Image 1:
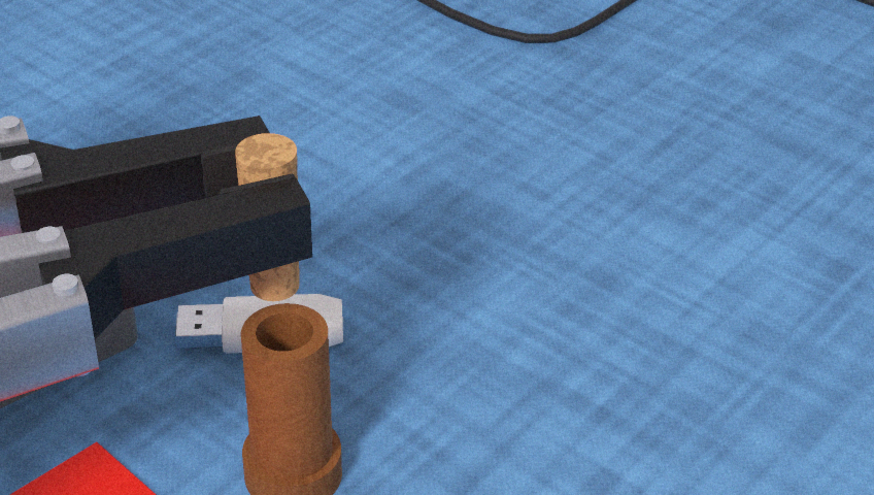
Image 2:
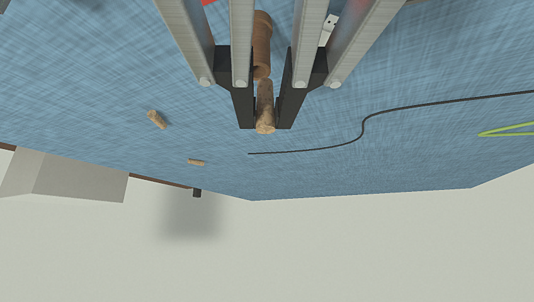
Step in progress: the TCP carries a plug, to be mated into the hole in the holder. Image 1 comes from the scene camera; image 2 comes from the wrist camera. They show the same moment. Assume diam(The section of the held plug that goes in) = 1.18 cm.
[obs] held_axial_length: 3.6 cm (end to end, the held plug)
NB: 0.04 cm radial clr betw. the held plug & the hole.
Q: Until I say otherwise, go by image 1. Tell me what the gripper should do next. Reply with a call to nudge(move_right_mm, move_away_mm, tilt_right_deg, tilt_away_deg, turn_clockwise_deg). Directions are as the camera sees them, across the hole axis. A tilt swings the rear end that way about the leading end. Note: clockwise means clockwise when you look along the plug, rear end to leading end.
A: nudge(1.5, -5.3, 0, 0, 0)
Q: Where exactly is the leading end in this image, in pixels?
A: [274, 285]
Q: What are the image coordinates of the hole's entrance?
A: [284, 331]
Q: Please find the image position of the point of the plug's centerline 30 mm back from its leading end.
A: [267, 173]
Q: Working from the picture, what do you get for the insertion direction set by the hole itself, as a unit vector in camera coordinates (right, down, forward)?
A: [-0.02, 0.78, 0.63]
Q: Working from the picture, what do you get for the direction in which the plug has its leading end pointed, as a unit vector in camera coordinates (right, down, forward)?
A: [-0.02, 0.78, 0.63]
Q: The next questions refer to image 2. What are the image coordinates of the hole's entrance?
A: [257, 71]
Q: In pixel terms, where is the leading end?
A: [265, 82]
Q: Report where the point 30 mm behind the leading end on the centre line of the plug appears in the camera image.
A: [265, 121]
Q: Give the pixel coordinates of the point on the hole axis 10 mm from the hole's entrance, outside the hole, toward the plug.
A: [257, 83]
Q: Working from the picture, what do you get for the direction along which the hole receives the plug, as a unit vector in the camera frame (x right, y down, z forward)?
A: [0.00, -0.94, 0.34]
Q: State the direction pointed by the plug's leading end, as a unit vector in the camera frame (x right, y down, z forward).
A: [0.00, -0.94, 0.34]
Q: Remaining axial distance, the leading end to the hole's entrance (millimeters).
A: 9 mm
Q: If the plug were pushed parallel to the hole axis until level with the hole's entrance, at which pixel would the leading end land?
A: [264, 72]
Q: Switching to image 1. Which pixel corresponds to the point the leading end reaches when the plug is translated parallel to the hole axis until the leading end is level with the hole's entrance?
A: [276, 316]
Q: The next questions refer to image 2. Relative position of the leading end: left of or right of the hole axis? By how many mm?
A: right, 5 mm
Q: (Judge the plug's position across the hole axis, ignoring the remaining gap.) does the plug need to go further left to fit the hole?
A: yes
